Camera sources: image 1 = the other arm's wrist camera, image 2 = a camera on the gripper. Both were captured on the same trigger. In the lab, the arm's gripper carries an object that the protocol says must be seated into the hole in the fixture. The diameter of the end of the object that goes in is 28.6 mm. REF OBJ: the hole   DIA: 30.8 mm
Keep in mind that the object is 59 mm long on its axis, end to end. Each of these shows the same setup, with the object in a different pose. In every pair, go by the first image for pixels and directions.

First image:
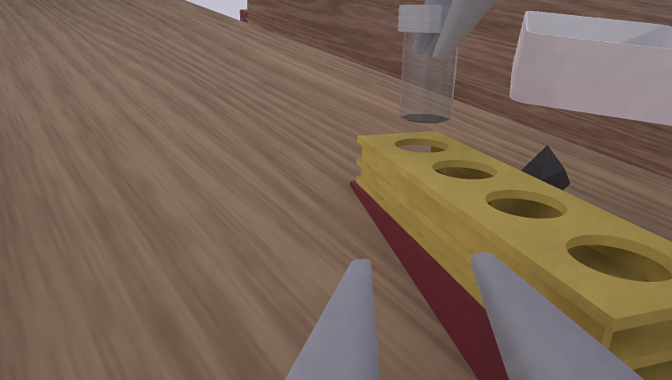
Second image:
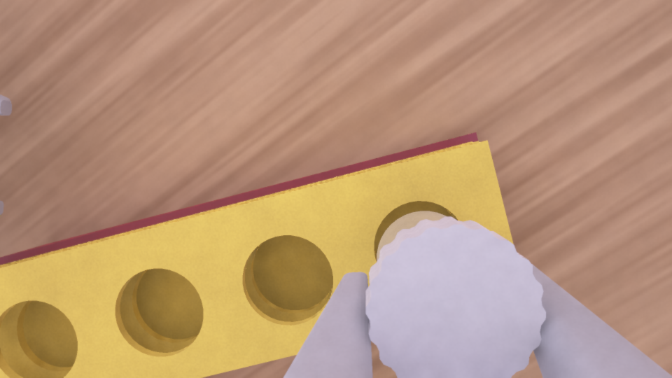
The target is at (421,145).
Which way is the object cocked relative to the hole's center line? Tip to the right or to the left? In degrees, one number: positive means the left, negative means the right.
0
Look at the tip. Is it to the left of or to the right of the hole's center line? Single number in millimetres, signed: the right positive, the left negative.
0.5
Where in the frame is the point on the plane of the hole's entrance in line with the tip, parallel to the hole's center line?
(422,145)
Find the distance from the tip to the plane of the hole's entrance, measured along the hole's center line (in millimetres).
15.7

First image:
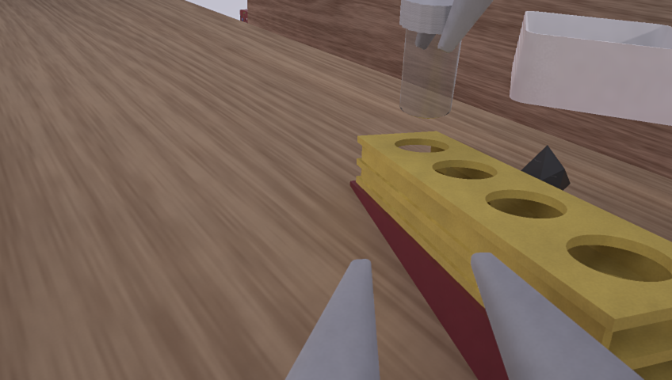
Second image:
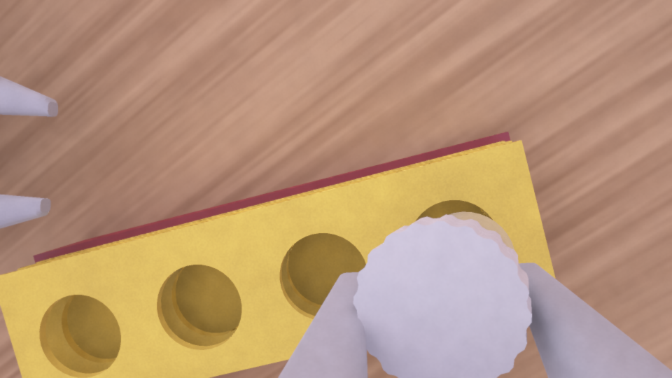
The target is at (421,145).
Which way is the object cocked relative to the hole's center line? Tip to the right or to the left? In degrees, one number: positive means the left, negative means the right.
2
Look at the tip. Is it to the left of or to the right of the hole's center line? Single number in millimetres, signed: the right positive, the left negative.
0.1
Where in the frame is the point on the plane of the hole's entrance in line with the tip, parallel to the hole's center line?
(421,144)
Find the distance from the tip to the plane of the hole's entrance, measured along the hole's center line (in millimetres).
20.9

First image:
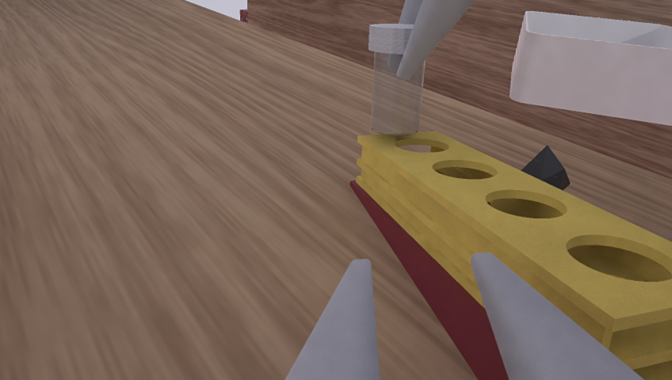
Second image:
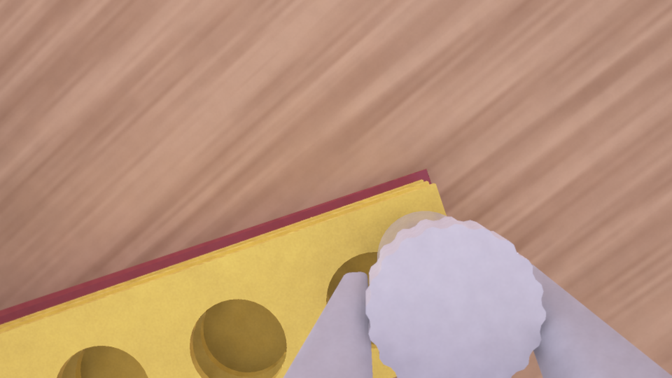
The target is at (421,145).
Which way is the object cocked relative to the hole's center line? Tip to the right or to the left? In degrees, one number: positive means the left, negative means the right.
1
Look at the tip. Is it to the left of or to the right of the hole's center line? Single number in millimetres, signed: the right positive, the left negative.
-16.3
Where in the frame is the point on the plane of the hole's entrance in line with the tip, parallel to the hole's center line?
(394,138)
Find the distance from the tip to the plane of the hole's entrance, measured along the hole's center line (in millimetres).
5.2

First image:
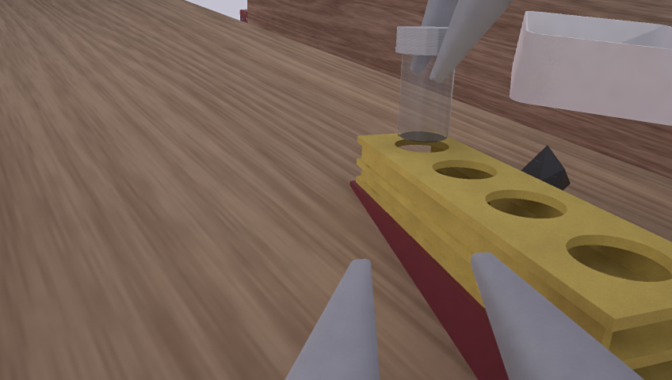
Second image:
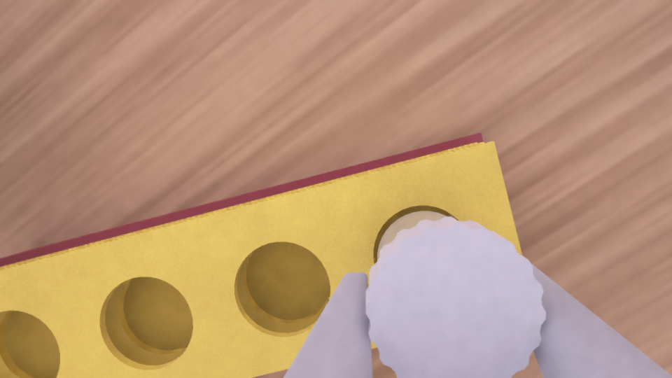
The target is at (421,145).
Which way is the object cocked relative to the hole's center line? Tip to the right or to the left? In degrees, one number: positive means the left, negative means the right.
0
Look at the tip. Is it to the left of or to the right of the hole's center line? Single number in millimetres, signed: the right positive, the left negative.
0.0
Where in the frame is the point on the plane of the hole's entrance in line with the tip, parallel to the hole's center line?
(421,145)
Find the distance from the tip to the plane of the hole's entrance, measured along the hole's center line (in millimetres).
5.0
